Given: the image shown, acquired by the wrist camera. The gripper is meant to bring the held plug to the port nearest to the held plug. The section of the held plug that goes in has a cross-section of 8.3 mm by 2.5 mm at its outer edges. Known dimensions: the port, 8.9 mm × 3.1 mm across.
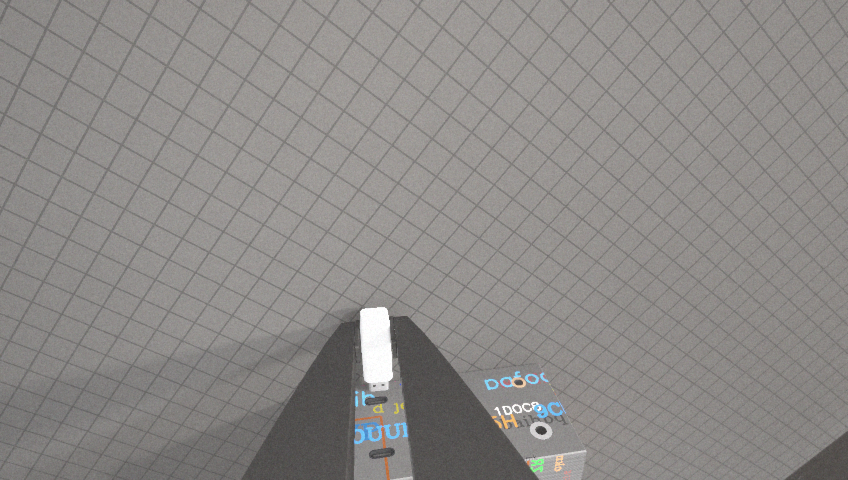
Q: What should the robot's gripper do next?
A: Turn the held plug 3° counterclockwise, as seen from its tail end. Shift the held plug 1.5 mm left and 3.7 mm toward the camera. Then push it straight in.

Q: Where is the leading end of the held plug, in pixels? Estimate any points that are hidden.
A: [378, 389]

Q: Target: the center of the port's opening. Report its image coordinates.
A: [376, 400]

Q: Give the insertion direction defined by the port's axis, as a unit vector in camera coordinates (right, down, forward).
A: [0.01, 0.89, 0.46]

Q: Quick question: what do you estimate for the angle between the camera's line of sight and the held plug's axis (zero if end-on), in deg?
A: 46°

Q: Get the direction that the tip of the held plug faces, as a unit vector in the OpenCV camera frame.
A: [0.01, 0.89, 0.46]

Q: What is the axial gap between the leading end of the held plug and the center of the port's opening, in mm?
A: 2.8 mm

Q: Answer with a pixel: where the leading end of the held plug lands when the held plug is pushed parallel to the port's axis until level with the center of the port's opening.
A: [379, 394]
